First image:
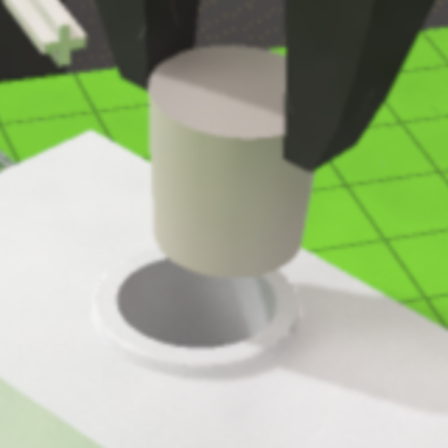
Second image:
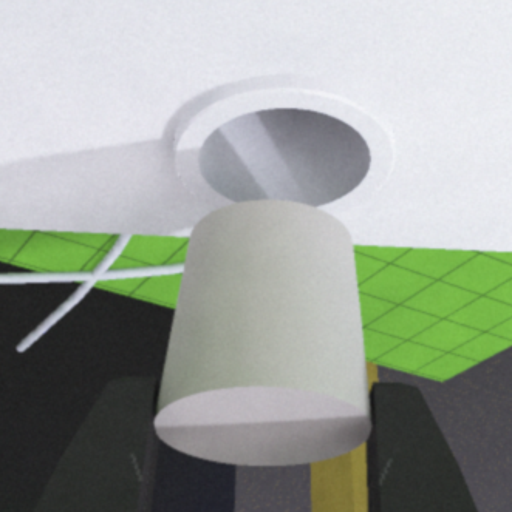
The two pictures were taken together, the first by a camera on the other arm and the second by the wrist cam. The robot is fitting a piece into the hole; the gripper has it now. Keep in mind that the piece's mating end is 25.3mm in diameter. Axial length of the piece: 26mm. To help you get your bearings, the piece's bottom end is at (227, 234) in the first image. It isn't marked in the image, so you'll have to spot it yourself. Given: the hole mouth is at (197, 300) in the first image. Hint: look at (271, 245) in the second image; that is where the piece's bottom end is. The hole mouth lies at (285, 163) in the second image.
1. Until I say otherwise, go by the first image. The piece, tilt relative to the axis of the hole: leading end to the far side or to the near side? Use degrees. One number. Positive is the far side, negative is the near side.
1.0

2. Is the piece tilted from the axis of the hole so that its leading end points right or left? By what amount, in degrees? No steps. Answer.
1.3° left

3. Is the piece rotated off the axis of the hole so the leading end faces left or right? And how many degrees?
1.3° left

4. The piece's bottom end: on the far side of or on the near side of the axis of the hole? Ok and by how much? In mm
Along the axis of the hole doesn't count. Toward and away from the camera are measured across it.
2.5 mm to the far side

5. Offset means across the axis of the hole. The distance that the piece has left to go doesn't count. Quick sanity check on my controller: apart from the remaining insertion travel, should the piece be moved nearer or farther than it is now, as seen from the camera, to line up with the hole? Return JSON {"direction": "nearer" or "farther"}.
{"direction": "nearer"}
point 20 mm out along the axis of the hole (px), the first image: (200, 194)
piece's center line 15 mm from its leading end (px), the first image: (233, 152)
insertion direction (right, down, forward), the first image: [-0.05, 0.78, 0.62]
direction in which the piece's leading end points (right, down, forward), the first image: [-0.08, 0.77, 0.64]
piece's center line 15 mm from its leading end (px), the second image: (267, 345)
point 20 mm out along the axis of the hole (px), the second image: (285, 284)
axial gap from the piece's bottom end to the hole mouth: 11.2 mm
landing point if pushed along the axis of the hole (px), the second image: (271, 181)
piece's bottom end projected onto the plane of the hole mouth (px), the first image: (225, 292)
